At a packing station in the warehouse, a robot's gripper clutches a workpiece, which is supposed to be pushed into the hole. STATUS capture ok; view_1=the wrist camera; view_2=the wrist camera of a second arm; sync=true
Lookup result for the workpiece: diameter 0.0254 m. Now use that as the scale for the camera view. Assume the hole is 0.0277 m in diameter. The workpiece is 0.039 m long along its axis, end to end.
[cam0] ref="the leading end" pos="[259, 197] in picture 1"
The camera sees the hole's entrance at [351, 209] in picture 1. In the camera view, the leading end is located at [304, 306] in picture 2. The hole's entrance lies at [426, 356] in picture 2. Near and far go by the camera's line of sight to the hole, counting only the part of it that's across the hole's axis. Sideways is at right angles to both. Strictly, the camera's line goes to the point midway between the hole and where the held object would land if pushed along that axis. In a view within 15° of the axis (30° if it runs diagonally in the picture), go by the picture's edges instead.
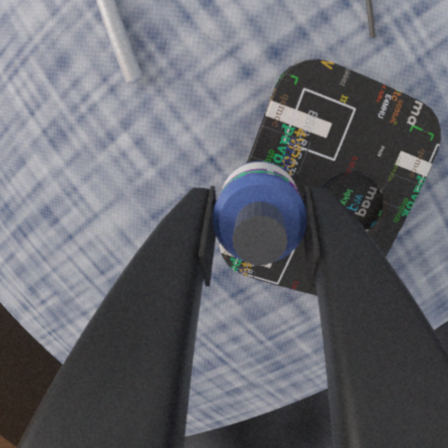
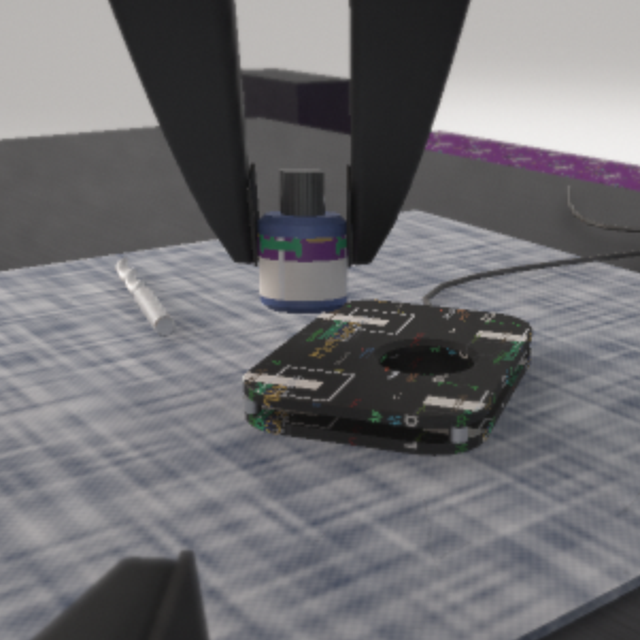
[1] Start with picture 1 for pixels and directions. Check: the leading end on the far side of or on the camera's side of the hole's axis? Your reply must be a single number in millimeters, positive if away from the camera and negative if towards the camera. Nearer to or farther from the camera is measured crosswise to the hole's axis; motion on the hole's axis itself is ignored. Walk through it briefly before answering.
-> Picture 1: leading end at [259, 197], hole at [351, 209]
Picture 2: leading end at [304, 306], hole at [426, 356]
Let g be the gap along the axis, d the offset away from picture 1's camera, and s the offset to the right in picture 1
s ≈ -30.1 mm
In picture 1 it looks -19.4 mm out along the axis: 0.47 g + 0.86 d + 0.21 s = -19.4
In picture 2 it looks 13.5 mm out along the axis: 0.94 g - 0.31 d + 0.14 s = 13.5
Solving: g = 11.7 mm, d = -21.6 mm
Answer: -21.6
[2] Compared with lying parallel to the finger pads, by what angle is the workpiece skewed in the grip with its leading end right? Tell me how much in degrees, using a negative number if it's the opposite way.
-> 0
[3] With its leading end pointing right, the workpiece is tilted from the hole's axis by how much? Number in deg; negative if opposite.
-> -2
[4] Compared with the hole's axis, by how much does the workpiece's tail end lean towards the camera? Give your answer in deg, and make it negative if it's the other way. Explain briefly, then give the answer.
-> Leading end at [259, 197]
30 mm back along its center line: [259, 228]
If it were straight, that would be at [259, 240]
The difference has a component of 11.0 px towards the camera
At about 3.49 px/mm, that's 11.0 / 3.49 = 3.2 mm
Its tail end leans asin(3.2 / 30) = 6° that way, so its leading end points away from the camera
Answer: 6
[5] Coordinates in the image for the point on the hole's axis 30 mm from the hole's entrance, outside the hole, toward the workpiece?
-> [374, 247]
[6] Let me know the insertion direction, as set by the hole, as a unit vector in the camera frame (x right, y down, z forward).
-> [0.01, -0.24, 0.97]
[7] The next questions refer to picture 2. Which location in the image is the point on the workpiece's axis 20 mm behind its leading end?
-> [303, 237]
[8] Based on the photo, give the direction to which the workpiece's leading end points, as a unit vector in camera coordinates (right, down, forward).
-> [-0.03, 0.95, 0.31]
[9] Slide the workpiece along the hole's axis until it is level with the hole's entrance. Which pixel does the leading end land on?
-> [305, 344]
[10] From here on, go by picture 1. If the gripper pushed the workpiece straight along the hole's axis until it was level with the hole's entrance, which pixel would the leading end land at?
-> [259, 185]
